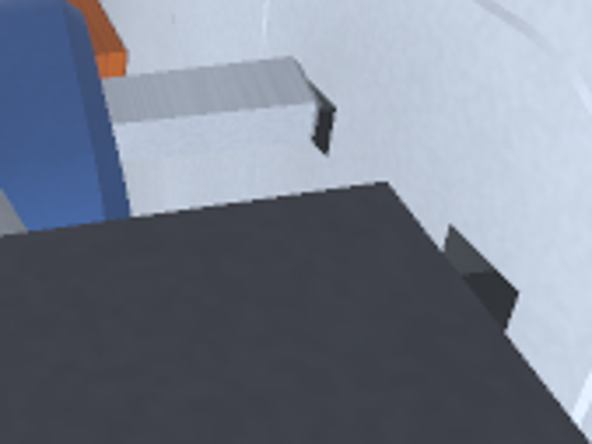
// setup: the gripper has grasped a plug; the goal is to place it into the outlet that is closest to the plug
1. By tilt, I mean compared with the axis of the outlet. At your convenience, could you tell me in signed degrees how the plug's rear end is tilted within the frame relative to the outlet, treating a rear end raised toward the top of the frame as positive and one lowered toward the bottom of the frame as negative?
+3°
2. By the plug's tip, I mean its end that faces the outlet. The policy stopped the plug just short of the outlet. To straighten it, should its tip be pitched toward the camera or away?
Its tip should be pitched away from the camera.
